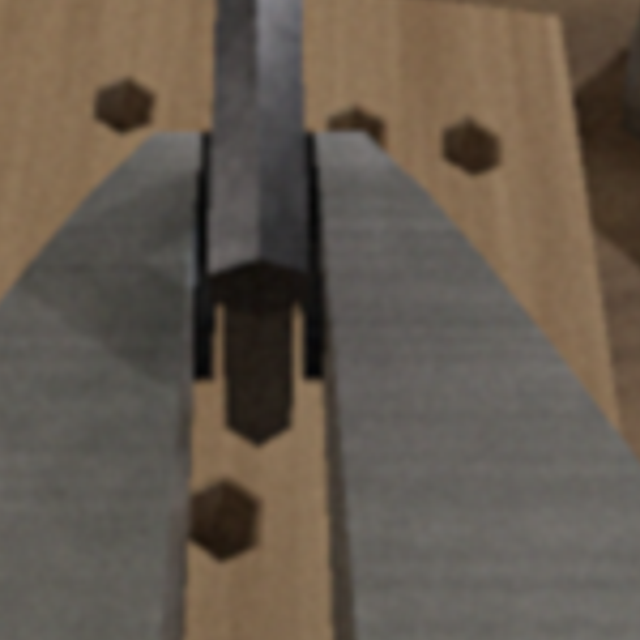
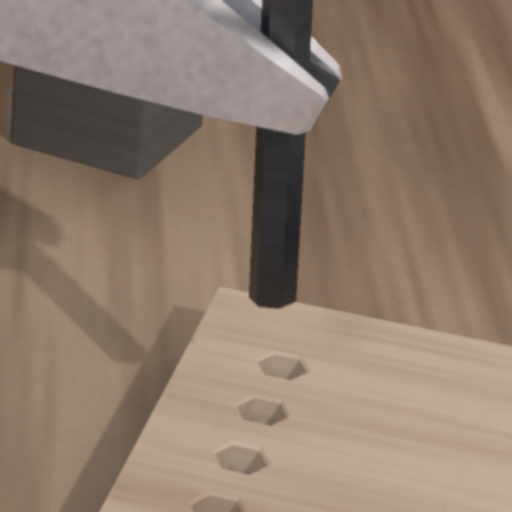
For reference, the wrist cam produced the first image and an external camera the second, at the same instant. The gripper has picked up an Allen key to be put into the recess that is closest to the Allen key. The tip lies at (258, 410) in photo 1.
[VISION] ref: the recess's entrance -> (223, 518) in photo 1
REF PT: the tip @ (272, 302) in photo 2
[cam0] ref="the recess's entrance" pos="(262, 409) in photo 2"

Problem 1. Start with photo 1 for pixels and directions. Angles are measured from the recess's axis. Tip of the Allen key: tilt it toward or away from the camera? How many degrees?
Toward, 8°
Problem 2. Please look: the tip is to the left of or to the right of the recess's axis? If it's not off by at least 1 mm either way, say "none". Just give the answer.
none
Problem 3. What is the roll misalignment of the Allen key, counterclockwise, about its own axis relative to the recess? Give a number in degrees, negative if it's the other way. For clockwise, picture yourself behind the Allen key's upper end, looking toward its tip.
2
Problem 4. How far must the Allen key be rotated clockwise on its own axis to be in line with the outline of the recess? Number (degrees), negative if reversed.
2
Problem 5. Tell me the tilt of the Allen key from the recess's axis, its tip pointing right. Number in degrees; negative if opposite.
7
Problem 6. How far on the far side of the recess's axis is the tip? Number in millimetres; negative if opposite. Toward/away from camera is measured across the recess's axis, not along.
-0.5
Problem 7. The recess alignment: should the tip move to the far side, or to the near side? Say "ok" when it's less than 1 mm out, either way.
ok
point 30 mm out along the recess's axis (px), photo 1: (288, 251)
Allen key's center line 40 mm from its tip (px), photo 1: (258, 45)
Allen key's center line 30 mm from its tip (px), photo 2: (286, 25)
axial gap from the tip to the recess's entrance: 14.2 mm
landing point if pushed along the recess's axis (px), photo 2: (256, 410)
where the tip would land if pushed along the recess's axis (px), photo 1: (229, 527)
